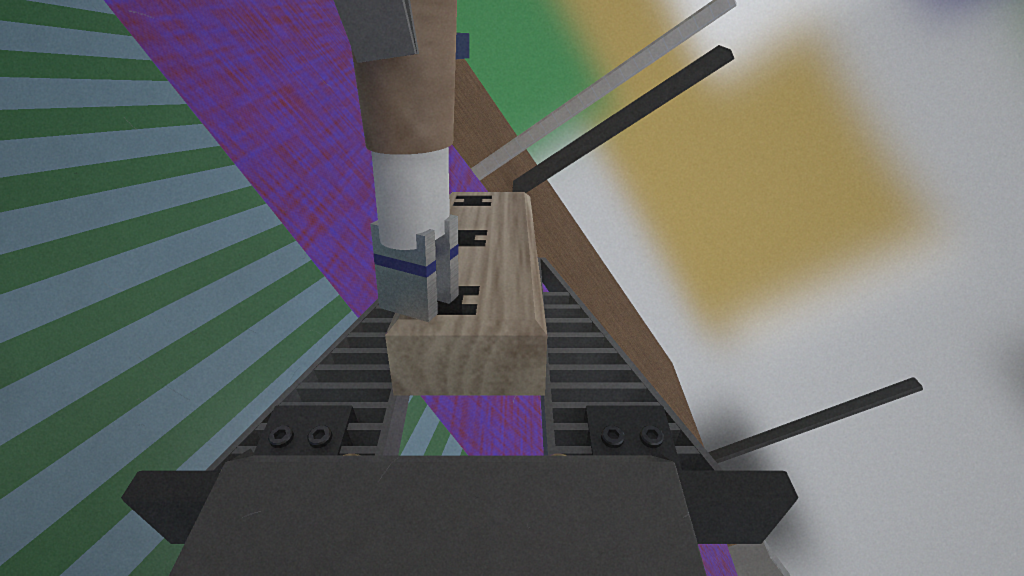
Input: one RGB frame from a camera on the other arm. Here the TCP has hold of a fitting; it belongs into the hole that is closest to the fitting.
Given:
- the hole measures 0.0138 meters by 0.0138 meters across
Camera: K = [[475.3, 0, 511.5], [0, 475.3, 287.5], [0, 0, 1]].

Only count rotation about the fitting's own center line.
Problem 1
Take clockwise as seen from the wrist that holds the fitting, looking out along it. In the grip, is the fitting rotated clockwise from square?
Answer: yes

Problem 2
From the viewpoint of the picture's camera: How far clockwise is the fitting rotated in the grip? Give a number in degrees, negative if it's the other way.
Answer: 25
